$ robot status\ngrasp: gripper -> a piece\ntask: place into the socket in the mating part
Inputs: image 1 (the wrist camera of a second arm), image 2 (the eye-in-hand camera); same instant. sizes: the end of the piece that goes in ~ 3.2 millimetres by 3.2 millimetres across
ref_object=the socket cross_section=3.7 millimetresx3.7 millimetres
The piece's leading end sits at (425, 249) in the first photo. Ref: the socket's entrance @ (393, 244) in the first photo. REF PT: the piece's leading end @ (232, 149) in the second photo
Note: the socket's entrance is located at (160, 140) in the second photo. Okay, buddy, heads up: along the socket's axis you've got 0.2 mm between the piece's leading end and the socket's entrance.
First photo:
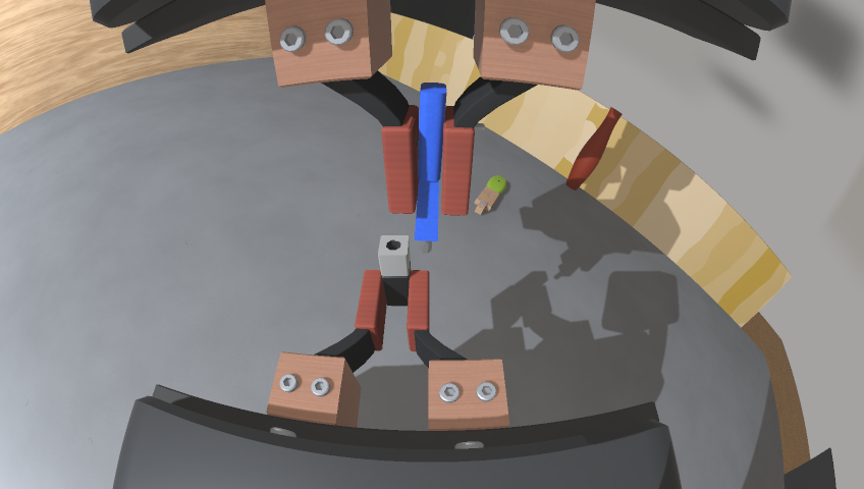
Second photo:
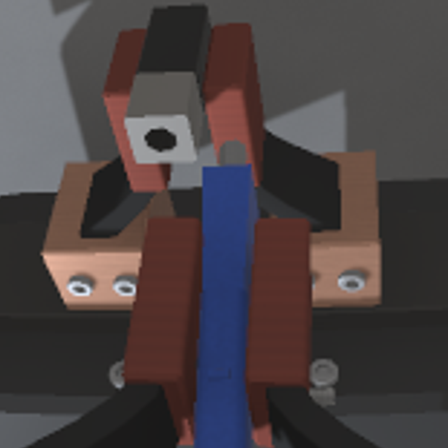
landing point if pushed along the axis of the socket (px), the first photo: (425, 249)
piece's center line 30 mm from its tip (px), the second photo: (226, 356)
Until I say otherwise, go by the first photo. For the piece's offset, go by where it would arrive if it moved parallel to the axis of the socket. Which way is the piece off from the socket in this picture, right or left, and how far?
Right, 8.6 mm
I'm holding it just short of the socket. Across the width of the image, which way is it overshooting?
To the right.
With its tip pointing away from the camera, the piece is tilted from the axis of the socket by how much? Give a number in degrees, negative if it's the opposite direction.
1
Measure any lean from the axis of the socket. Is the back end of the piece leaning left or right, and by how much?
Right, 3°
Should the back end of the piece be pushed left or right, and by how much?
Left, 3°
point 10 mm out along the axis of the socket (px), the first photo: (390, 216)
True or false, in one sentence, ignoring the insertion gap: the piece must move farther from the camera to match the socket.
True, it must move farther from the camera.
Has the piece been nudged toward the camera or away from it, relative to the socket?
Toward it
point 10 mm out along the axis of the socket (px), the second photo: (149, 199)
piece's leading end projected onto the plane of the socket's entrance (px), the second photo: (233, 147)
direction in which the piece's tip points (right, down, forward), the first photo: [-0.05, 0.72, 0.69]
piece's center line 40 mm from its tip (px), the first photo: (432, 102)
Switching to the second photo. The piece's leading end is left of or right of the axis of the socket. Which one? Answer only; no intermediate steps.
right
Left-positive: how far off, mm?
-9.0 mm
